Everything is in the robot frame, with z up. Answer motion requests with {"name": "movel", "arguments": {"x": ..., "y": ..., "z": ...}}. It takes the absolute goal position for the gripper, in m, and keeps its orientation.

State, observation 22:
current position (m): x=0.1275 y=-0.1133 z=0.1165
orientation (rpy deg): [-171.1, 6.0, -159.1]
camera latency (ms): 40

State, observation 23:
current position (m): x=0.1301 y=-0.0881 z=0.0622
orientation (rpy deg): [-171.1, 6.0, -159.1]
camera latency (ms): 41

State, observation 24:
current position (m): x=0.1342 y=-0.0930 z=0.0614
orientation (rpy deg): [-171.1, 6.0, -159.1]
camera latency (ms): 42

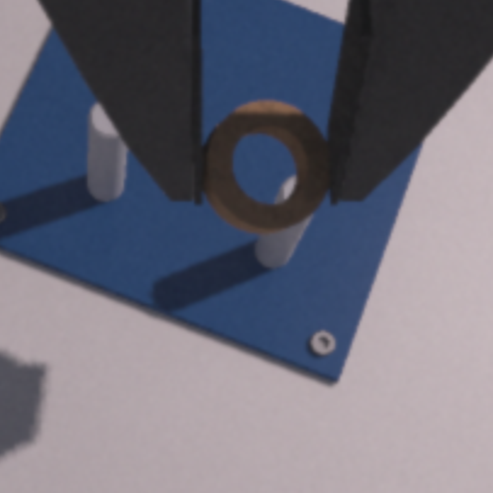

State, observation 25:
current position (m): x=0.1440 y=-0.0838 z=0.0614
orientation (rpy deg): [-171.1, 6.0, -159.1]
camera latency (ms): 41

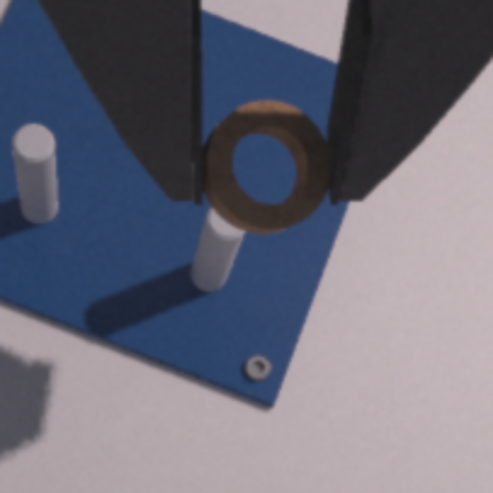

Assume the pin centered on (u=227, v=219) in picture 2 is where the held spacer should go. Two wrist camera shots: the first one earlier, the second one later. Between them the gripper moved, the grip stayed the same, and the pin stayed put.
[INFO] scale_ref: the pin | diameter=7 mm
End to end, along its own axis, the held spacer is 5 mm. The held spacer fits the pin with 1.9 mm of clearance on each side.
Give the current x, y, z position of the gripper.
x=0.1440 y=-0.0838 z=0.0614

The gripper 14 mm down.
{"name": "movel", "arguments": {"x": 0.1440, "y": -0.0838, "z": 0.0474}}
